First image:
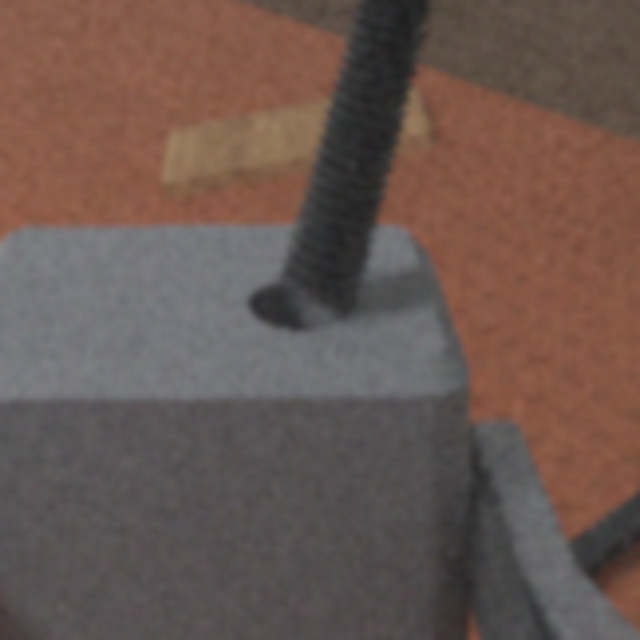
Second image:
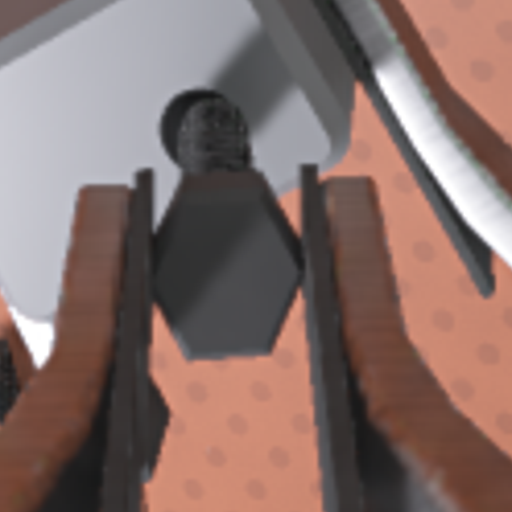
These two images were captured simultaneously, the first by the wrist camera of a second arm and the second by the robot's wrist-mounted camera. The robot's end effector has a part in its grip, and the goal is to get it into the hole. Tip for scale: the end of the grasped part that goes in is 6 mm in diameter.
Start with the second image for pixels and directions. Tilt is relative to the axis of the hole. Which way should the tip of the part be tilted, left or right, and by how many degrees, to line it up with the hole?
Right, 5.6 degrees
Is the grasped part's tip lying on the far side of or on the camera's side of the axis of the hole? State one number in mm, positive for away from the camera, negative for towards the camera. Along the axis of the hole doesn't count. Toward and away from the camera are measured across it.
-0.7
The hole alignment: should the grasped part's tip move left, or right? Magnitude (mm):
Left, 1.1 mm
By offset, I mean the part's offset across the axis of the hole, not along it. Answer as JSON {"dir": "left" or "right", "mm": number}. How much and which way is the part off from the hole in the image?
{"dir": "right", "mm": 1.1}
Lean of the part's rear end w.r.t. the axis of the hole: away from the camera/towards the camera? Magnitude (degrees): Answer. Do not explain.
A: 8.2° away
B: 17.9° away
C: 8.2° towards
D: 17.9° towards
D
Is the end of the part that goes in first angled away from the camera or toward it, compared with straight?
away
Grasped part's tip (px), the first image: [317, 292]
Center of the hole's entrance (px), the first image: [299, 304]
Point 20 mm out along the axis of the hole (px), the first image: [300, 14]
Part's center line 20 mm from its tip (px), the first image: [394, 6]
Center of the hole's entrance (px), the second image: [201, 132]
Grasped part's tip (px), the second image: [214, 135]
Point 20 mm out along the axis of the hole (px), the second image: [155, 297]
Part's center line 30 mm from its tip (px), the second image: [226, 274]
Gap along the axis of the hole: 1.0 mm
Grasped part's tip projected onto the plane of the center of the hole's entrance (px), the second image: [215, 128]
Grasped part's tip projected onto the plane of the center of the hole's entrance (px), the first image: [317, 307]
